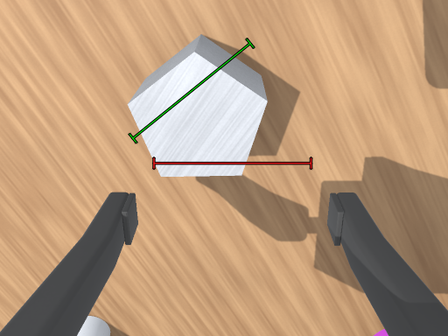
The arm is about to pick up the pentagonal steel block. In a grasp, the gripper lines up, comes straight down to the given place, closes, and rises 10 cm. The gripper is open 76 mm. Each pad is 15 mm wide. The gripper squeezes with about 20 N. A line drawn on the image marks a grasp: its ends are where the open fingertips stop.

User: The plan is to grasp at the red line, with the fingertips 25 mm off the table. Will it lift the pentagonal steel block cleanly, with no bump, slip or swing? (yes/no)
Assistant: no
